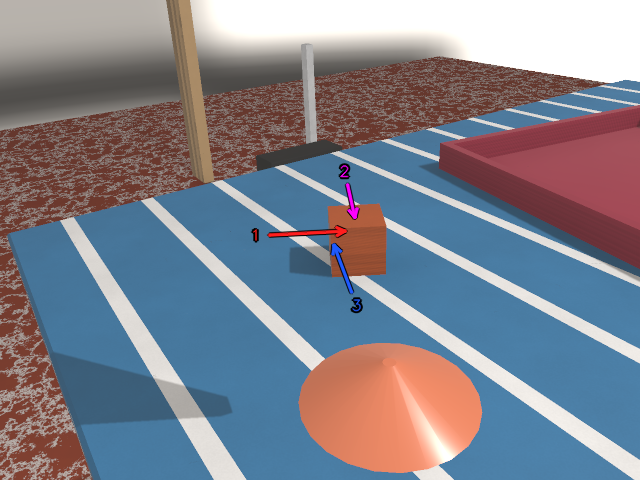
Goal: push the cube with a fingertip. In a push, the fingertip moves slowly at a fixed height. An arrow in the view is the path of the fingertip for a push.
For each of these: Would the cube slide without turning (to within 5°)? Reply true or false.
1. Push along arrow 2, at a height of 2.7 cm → true
